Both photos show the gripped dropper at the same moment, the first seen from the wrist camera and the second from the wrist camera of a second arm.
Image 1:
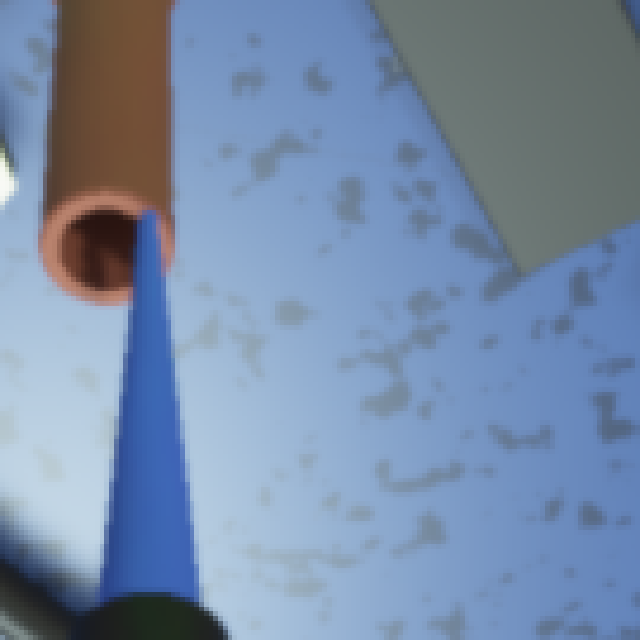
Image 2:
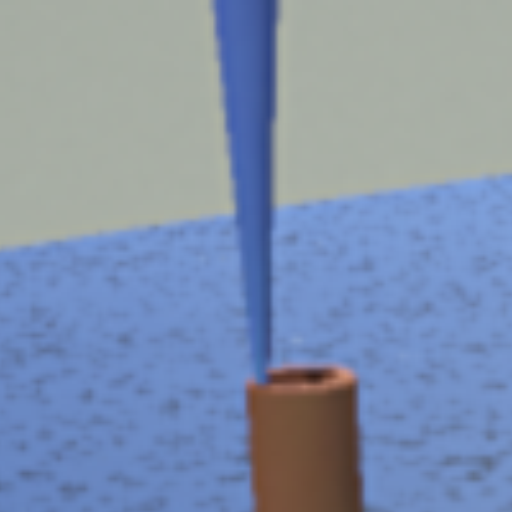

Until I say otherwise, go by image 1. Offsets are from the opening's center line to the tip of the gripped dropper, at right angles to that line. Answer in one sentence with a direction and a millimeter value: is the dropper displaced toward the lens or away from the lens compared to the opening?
It is displaced 3.3 mm toward the lens.

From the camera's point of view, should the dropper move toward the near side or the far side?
Toward the far side.

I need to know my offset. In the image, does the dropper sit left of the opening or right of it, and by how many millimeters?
Right of it, 3.4 mm

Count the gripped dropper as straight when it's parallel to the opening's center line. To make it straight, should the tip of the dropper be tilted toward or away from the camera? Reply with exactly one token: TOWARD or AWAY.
AWAY
